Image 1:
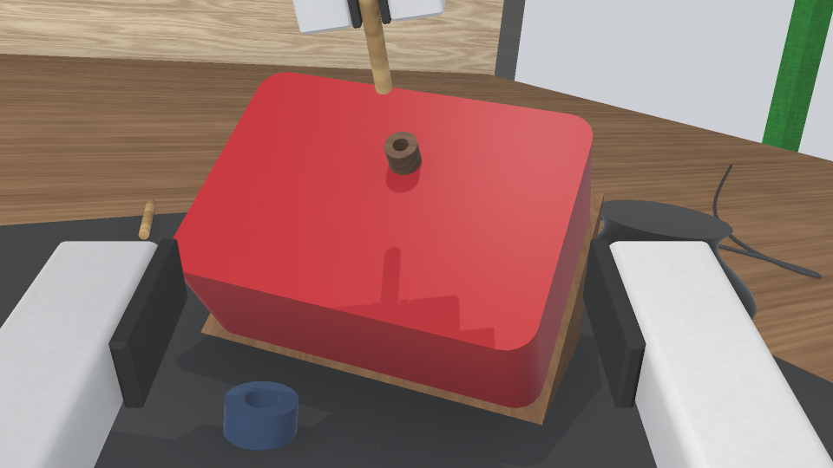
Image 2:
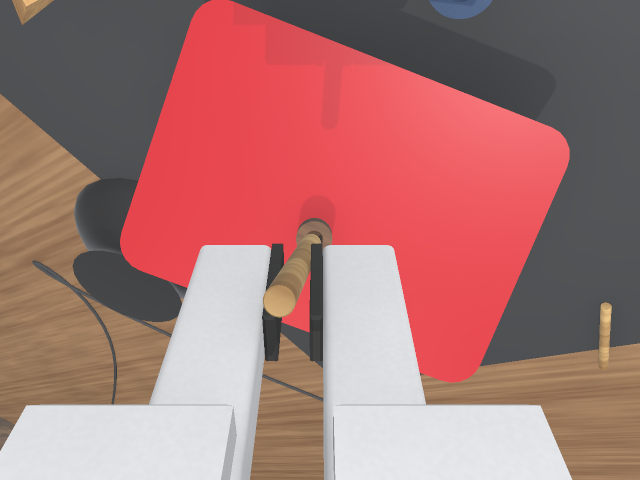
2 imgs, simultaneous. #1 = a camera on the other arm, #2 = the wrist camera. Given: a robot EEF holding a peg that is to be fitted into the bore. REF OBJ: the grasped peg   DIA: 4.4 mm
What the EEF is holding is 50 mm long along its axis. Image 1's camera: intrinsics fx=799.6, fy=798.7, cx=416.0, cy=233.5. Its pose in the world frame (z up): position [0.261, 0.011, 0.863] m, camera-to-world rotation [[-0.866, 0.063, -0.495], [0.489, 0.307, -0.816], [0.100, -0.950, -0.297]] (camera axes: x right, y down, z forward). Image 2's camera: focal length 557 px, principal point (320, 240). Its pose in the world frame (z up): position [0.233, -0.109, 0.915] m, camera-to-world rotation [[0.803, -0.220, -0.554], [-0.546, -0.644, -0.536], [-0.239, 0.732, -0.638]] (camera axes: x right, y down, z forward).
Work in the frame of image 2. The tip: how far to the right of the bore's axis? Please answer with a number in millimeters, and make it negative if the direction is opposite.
-0.4
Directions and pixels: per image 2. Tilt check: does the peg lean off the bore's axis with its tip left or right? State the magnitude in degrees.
4.0° right
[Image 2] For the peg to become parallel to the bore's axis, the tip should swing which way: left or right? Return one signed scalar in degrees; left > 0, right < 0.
4.0
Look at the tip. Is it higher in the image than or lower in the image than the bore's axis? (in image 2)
higher
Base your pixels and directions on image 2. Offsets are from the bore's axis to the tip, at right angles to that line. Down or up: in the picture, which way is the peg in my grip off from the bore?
up
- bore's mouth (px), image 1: (400, 144)
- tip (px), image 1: (384, 88)
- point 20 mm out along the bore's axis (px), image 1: (387, 97)
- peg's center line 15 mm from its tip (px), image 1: (376, 46)
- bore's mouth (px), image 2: (314, 239)
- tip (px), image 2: (311, 243)
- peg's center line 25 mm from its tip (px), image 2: (299, 265)
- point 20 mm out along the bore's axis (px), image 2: (313, 251)
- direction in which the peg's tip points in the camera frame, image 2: [0.07, -0.15, 0.99]
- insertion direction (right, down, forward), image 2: [0.00, -0.15, 0.99]
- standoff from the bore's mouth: 26.8 mm
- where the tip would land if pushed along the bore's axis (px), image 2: (312, 228)
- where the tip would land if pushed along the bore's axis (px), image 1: (402, 152)
